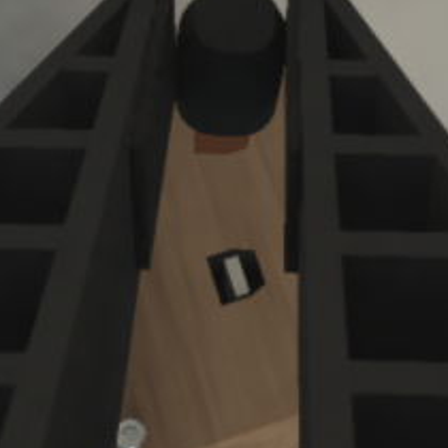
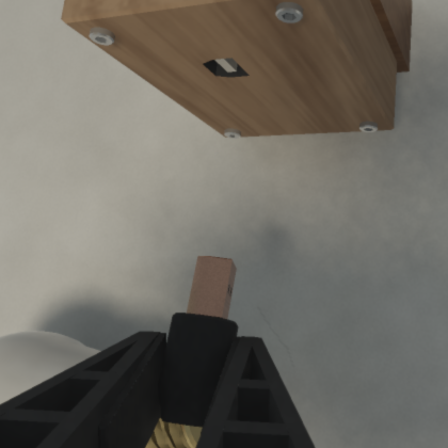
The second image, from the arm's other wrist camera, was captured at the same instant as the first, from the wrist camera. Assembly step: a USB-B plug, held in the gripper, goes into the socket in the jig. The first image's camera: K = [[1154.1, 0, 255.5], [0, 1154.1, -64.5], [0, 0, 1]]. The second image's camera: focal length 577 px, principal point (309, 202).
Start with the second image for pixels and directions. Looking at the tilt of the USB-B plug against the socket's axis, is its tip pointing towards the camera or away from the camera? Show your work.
Tip at (217, 260)
30 mm back along its center line: (188, 412)
If it were straight, that would be at (200, 412)
The difference has a component of 2.0 px towards the camera
At about 0.77 px/mm, that's 2.0 / 0.77 = 2.6 mm
Its tail end leans asin(2.6 / 30) = 5° that way, so its tip points away from the camera
Final answer: Away
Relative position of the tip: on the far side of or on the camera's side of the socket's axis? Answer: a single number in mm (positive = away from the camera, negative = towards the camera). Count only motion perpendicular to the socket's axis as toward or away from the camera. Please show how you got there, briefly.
The second image: tip at (217, 260), socket at (225, 68)
The first image: tip at (221, 127), socket at (236, 274)
Let g be the gap along the axis, d the offset away from the second image's camera, and s the offset to the right in the second image
s ≈ 3.1 mm
In the second image it looks 38.9 mm out along the axis: 0.91 g + 0.42 d - 0.01 s = 38.9
In the first image it looks 19.1 mm out along the axis: 0.37 g + 0.91 d + 0.18 s = 19.1
Solving: g = 41.1 mm, d = 3.7 mm
Final answer: 3.7
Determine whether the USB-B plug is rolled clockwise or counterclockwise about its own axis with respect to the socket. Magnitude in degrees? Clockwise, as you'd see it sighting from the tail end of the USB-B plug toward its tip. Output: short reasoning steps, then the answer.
Across its tip, its midline runs from (200, 258) to (234, 263)
Matched to the socket, that would run from (202, 259) to (233, 261)
So it's rolled about 20° clockwise
Final answer: 20 degrees clockwise
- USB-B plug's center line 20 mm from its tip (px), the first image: (229, 62)
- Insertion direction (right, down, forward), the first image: [-0.02, 0.62, 0.79]
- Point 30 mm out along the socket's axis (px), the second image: (208, 203)
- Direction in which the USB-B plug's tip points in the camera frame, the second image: [0.13, -0.94, 0.31]
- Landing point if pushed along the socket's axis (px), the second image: (238, 77)
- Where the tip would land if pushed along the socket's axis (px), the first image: (223, 250)
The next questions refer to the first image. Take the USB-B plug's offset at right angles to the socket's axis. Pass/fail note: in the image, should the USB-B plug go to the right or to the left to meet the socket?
To the right
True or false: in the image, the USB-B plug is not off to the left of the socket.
False
